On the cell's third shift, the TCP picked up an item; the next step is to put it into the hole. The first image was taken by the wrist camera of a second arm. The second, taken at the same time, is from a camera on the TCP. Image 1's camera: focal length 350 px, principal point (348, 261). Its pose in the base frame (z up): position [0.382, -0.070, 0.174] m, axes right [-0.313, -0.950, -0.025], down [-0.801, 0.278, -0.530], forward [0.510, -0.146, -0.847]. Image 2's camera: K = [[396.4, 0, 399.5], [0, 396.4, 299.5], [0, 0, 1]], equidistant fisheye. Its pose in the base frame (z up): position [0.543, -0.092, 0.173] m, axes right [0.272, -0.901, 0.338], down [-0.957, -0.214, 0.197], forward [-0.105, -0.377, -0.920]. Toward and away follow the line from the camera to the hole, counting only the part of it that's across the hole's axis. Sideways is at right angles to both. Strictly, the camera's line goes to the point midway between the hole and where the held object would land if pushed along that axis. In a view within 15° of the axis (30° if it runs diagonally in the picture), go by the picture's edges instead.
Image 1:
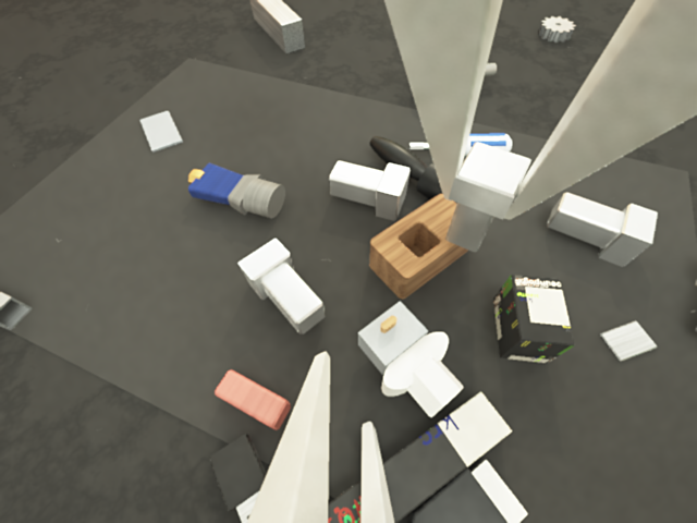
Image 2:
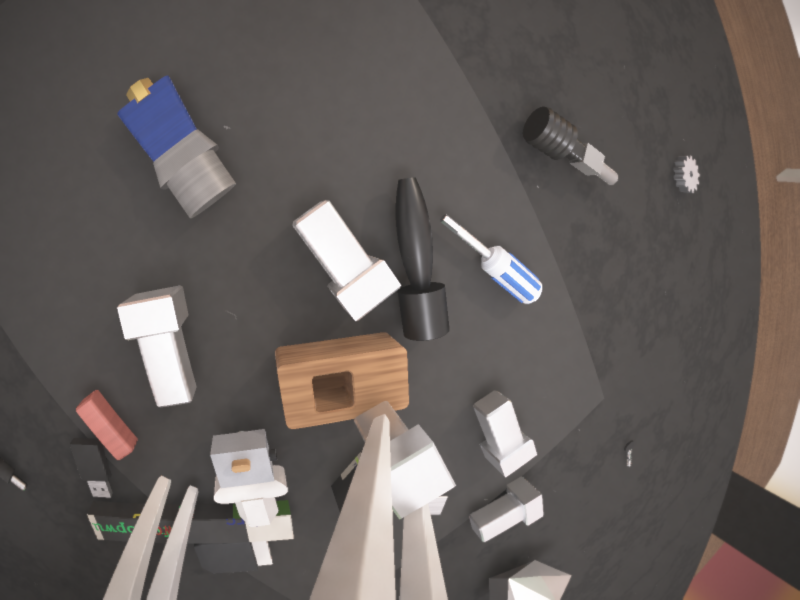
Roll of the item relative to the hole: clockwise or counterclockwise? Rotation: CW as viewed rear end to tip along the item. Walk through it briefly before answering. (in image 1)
Across its tip, its midline runs from (452, 230) to (479, 241)
Matched to the hole, that would run from (454, 227) to (476, 244)
So it's rolled about 22° counterclockwise
Final answer: Counterclockwise

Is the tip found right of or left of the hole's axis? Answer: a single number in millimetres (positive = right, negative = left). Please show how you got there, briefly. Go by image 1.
Tip at (465, 235), hole at (419, 238)
Gap along the axis ≈ 5.2 mm
Pushed straight in, it lands at (463, 241)
Its miss has a component of 42.2 px right
Scale that way ≈ 1.86 px/mm
Offset = 42.2 / 1.86 = 22.7 mm
Final answer: 22.7

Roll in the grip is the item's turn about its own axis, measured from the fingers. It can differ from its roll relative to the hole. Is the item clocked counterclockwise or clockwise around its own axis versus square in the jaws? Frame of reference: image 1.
Clockwise

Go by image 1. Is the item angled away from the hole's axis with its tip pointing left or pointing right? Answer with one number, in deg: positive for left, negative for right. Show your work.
Tip at (465, 235)
30 mm back along its center line: (481, 197)
If it were straight, that would be at (482, 197)
The difference has a component of 0.8 px left
At about 2.26 px/mm, that's 0.8 / 2.26 = 0.4 mm
Its rear end leans asin(0.4 / 30) = 1° that way, so its tip points right
Final answer: -1
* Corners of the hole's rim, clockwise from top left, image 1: (396, 236), (419, 221), (442, 240), (418, 257)
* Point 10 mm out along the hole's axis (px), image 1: (422, 227)
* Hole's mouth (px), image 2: (333, 392)
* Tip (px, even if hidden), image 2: (377, 422)
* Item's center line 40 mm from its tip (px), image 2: (408, 471)
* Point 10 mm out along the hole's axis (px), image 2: (338, 402)
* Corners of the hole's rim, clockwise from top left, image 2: (311, 377), (351, 371), (355, 407), (316, 413)
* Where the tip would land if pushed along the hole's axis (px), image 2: (374, 417)
